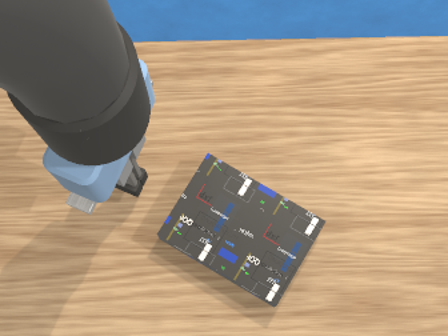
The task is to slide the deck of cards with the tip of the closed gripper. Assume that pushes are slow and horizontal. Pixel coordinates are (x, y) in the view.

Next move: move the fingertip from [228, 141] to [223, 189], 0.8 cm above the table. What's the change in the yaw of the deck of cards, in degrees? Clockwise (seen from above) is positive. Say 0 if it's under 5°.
-13
